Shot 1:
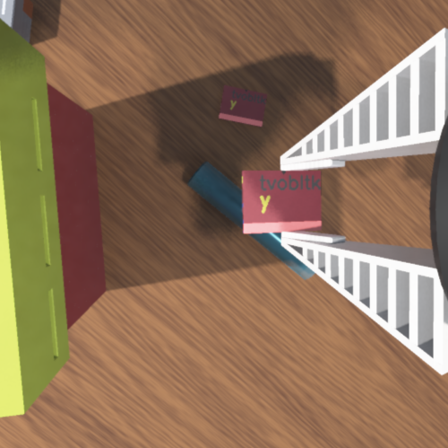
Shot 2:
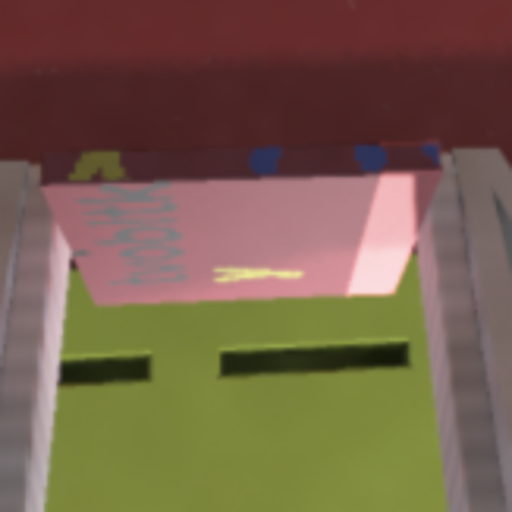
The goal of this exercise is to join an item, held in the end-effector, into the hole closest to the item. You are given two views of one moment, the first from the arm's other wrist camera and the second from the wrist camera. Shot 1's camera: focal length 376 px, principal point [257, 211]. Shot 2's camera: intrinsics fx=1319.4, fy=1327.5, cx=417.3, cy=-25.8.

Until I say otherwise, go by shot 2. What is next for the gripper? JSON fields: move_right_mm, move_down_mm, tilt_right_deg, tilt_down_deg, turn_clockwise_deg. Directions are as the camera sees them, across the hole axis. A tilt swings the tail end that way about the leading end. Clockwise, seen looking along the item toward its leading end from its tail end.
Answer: {"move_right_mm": 6.1, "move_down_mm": -0.7, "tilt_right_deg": -2, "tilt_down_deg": 5, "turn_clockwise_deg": 0}
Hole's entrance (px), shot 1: [45, 230]
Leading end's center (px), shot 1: [242, 202]
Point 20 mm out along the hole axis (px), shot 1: [103, 227]
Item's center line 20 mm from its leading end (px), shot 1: [292, 201]
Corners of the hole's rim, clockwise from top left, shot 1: [40, 195], [44, 195], [50, 264], [46, 266]
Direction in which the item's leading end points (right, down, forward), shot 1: [-0.97, 0.03, -0.23]
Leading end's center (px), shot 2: [246, 286]
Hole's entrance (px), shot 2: [315, 357]
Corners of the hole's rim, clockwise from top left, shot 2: [219, 350], [408, 340], [409, 365], [220, 375]
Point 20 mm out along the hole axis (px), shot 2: [316, 342]
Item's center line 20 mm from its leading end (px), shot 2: [245, 217]
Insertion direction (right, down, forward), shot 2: [-0.08, 0.36, 0.93]
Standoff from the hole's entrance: 71.9 mm
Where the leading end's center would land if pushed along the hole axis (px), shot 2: [268, 363]
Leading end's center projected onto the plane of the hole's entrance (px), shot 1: [43, 213]

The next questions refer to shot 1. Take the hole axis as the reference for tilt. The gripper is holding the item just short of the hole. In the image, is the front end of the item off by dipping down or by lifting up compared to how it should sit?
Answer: up

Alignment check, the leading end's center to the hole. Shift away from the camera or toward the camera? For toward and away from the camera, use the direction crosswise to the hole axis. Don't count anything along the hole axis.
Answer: Away

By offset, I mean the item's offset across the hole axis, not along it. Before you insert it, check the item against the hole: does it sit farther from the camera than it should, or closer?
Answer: Closer
